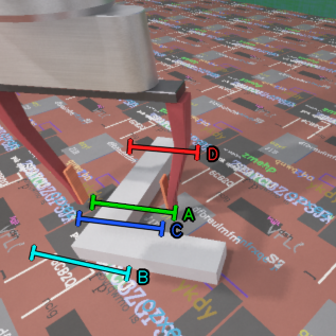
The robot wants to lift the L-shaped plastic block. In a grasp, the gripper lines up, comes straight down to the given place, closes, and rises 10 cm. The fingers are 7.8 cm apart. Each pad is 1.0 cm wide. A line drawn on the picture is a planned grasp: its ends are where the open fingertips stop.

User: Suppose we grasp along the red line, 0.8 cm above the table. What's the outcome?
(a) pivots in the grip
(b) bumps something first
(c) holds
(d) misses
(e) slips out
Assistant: c
